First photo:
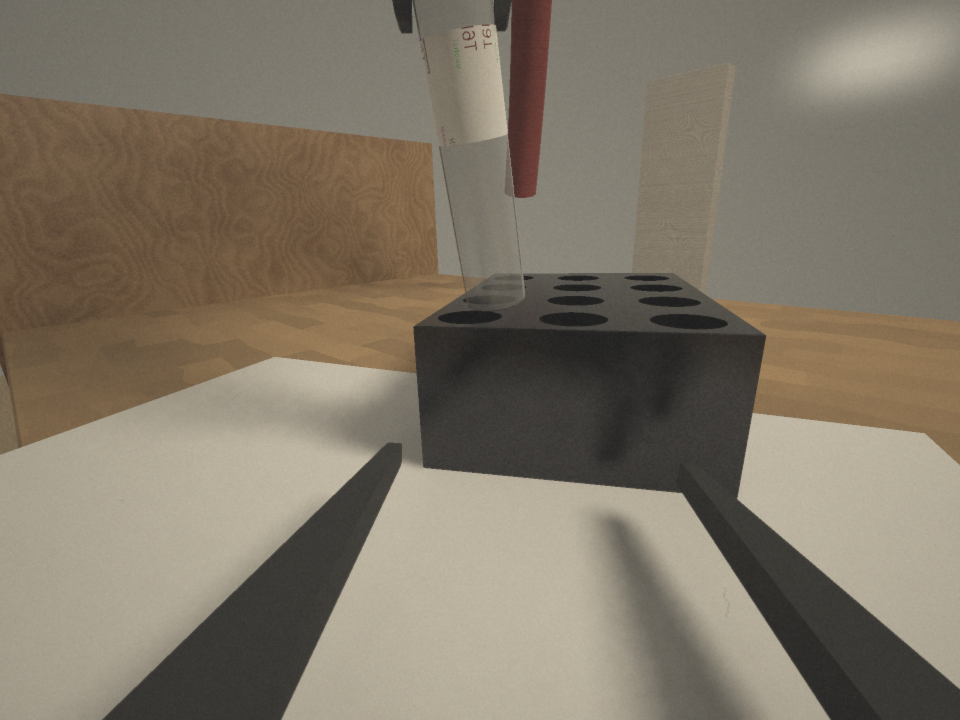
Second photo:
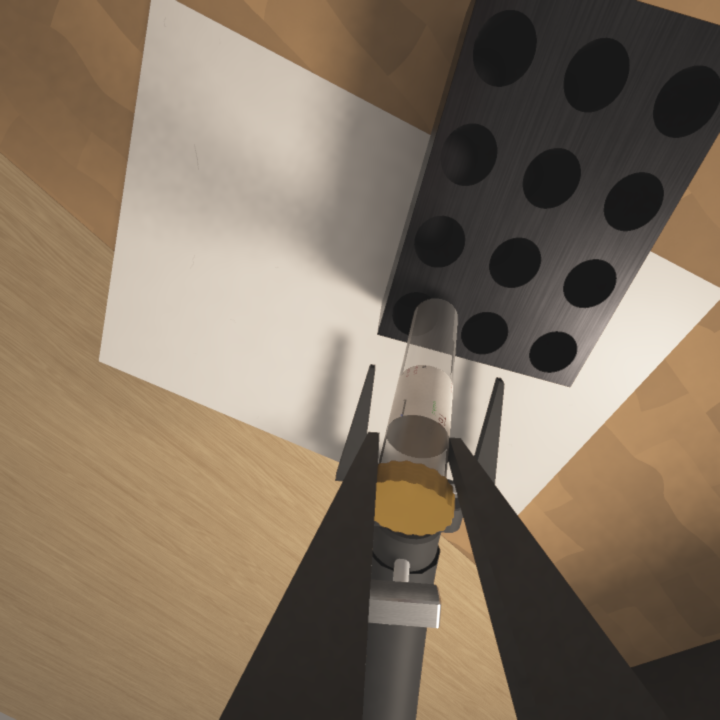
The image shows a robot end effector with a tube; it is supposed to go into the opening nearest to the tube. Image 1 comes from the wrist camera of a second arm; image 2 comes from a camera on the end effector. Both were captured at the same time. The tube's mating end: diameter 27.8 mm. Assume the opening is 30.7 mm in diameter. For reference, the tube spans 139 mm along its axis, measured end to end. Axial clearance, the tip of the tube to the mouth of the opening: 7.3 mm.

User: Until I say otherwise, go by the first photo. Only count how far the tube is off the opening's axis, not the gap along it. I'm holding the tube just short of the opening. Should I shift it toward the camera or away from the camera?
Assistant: I should shift it toward the camera.
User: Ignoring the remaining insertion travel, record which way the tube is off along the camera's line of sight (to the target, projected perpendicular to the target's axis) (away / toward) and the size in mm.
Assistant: Away, 1.8 mm
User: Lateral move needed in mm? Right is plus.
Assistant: -12.6 mm
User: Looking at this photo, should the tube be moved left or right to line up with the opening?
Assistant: It should be moved left.
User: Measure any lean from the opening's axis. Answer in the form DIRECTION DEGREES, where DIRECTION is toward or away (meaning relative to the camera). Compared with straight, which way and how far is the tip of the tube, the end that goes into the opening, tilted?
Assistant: away 12.4
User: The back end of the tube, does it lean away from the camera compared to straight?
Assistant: No
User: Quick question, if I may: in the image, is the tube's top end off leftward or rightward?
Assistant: It is off 7.3° leftward.
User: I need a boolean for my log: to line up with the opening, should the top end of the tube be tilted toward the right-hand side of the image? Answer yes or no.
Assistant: yes
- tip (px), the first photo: (496, 300)
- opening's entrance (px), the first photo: (469, 316)
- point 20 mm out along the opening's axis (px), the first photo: (468, 274)
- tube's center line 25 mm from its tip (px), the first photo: (488, 248)
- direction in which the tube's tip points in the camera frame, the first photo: [0.16, 0.85, 0.50]
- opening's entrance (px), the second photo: (415, 314)
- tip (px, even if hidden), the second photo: (435, 317)
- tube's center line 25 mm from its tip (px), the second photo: (432, 338)
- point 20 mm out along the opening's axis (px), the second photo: (416, 325)
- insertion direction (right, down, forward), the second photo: [0.10, -0.44, 0.89]
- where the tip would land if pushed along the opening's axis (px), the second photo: (434, 313)
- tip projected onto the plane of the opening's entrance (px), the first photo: (496, 315)
